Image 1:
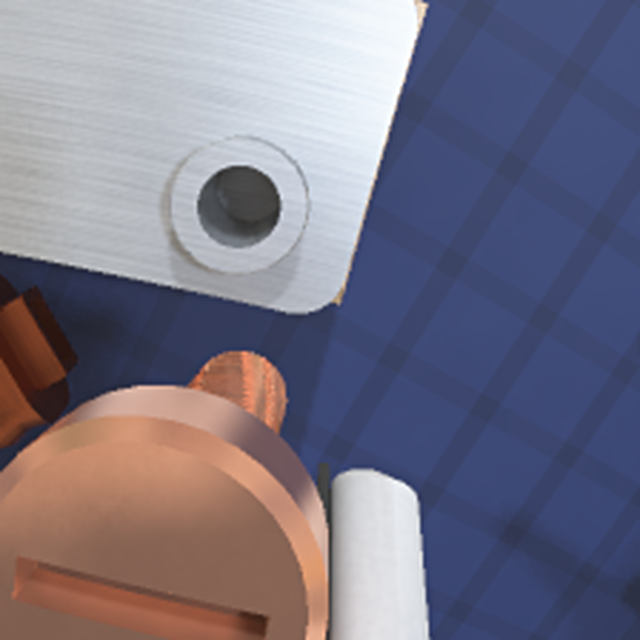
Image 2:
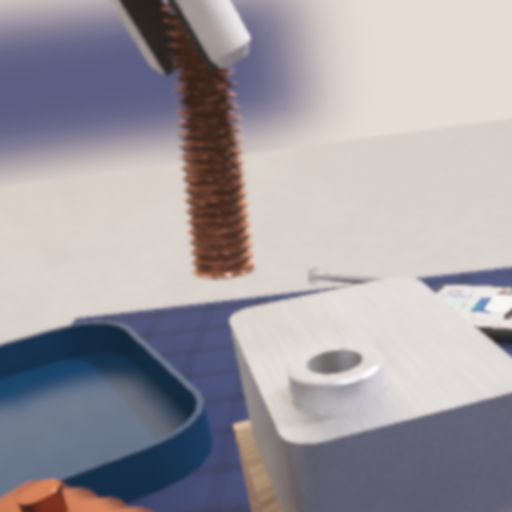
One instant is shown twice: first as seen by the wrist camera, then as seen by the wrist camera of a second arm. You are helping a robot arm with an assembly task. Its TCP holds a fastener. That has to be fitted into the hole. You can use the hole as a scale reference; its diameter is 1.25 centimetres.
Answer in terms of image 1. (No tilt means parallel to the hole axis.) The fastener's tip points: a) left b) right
b

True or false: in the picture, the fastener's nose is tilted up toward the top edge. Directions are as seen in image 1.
False

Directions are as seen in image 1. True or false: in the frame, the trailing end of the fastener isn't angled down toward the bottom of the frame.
True

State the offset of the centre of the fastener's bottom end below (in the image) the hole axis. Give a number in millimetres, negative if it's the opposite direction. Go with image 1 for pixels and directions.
21

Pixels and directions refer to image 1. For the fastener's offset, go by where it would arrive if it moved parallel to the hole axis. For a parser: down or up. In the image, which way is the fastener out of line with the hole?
down
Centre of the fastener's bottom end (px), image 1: (239, 396)
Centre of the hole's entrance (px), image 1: (238, 207)
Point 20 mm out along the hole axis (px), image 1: (228, 223)
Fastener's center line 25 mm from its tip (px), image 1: (212, 451)
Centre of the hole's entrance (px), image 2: (334, 361)
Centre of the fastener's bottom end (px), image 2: (224, 272)
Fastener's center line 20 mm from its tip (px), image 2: (213, 165)
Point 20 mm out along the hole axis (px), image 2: (321, 274)
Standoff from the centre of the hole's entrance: 27 mm
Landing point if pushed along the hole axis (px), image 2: (249, 395)
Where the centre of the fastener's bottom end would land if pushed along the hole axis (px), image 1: (250, 341)
